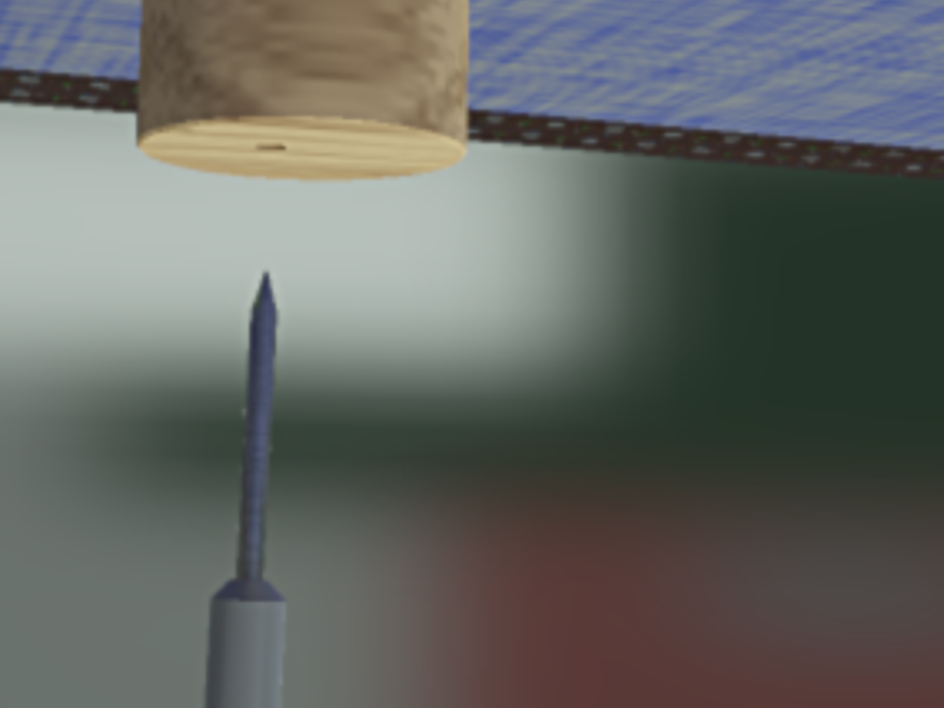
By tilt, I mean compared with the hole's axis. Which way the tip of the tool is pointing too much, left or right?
It points too much to the right.
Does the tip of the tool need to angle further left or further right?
Further left
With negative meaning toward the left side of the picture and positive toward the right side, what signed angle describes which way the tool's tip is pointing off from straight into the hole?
+2°
